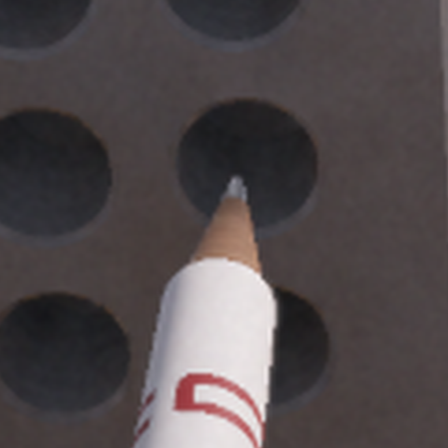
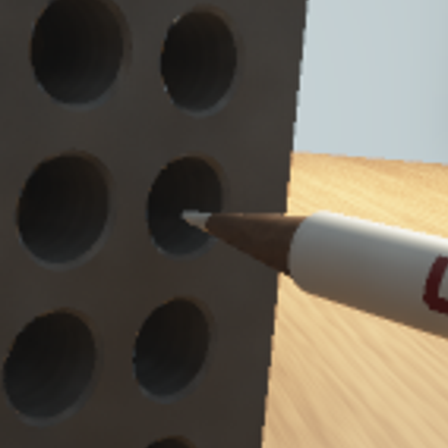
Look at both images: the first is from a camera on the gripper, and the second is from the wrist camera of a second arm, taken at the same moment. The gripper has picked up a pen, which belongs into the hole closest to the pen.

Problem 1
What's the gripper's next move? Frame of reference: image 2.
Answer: It's lined up and straight, so slide it straight in.
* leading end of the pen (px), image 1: (237, 180)
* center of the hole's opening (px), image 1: (246, 169)
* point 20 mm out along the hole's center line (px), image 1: (233, 266)
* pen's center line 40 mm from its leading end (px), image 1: (205, 397)
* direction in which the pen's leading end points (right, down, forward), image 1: [0.02, -0.30, 0.95]
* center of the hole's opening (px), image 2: (189, 207)
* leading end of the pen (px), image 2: (184, 215)
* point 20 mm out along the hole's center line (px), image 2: (290, 234)
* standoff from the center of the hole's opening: 0.2 mm
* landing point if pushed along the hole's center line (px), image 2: (183, 215)
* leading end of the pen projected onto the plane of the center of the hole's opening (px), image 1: (237, 180)
